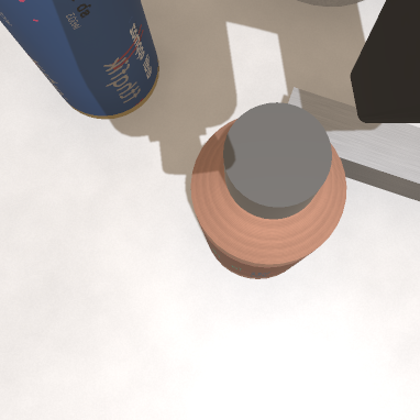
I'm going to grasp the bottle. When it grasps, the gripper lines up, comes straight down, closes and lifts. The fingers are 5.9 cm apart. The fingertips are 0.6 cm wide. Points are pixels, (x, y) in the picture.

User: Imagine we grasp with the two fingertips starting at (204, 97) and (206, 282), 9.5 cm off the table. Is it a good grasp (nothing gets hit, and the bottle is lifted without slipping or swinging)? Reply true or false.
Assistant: false
